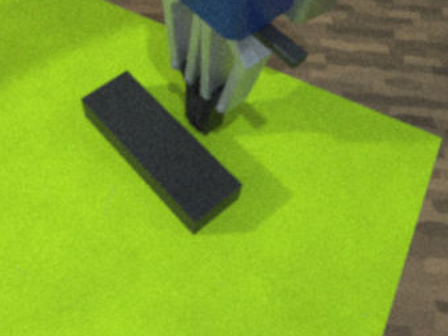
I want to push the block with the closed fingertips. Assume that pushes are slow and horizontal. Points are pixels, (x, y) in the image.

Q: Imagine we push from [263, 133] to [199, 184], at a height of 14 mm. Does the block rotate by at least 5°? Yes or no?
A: Yes
